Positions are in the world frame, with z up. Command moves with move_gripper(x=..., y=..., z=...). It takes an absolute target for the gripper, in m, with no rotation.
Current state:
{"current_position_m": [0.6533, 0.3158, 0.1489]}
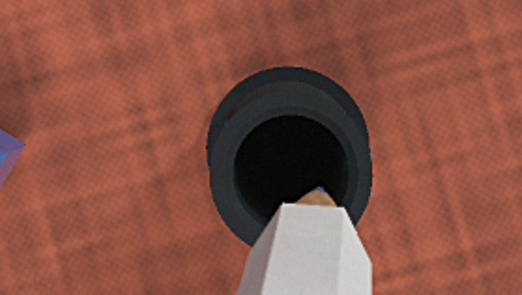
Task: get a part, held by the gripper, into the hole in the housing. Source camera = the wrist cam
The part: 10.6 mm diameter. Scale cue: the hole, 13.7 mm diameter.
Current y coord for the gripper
0.3158 m
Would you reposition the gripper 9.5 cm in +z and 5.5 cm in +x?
move_gripper(x=0.7083, y=0.3158, z=0.2439)
